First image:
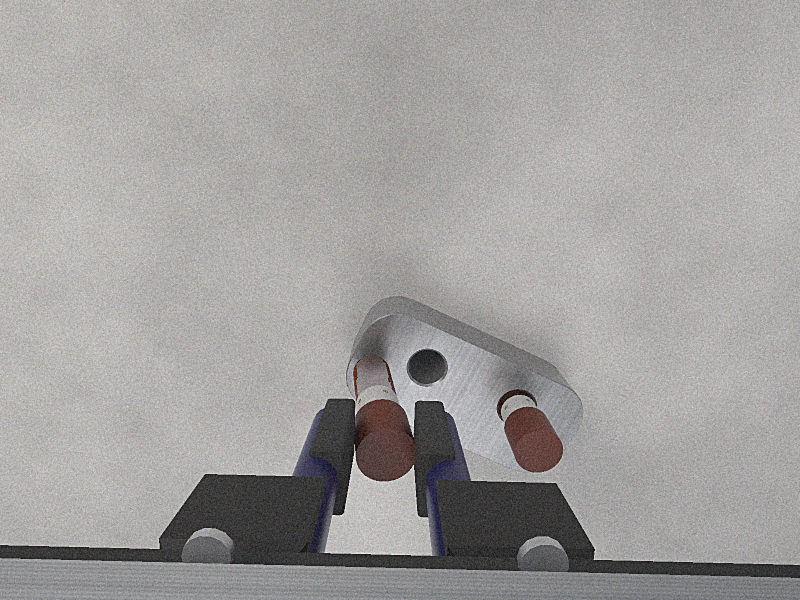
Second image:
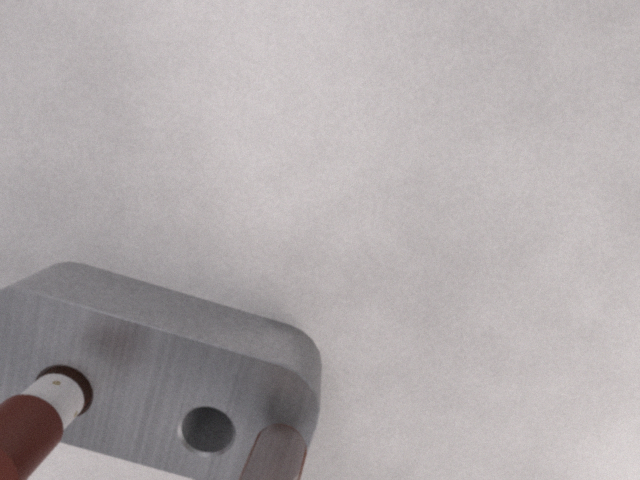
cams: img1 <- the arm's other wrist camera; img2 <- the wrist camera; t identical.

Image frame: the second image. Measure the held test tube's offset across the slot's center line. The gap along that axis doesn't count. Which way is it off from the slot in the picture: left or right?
Right
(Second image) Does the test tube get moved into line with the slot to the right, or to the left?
left
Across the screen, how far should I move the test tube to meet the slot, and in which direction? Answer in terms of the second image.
14.4 mm to the left
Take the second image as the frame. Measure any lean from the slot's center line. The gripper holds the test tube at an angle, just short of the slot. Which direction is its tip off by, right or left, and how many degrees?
Right, 7 degrees
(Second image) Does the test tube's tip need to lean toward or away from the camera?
It needs to lean away from the camera.
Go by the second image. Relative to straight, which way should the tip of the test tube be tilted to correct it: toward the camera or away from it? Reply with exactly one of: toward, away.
away
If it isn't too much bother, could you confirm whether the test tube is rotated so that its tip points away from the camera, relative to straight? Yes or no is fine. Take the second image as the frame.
No
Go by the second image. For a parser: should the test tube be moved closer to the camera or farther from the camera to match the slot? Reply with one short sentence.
It should be moved farther from the camera.
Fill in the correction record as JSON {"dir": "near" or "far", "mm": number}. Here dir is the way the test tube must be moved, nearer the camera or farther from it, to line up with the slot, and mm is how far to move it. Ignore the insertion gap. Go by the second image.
{"dir": "far", "mm": 5.3}
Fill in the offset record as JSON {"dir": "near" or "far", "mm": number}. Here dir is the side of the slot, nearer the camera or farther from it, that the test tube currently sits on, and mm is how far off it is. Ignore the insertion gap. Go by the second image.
{"dir": "near", "mm": 5.3}
